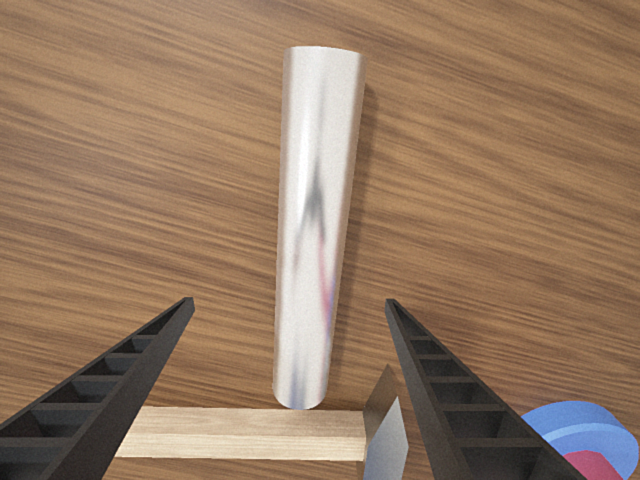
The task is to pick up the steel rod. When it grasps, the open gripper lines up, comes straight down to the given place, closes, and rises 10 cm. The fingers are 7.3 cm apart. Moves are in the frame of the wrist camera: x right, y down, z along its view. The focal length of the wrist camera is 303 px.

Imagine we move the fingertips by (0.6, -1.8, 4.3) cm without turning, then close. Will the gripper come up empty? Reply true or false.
false

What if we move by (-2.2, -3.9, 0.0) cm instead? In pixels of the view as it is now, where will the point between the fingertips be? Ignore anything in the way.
(233, 203)

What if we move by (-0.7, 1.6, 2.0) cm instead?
(279, 329)
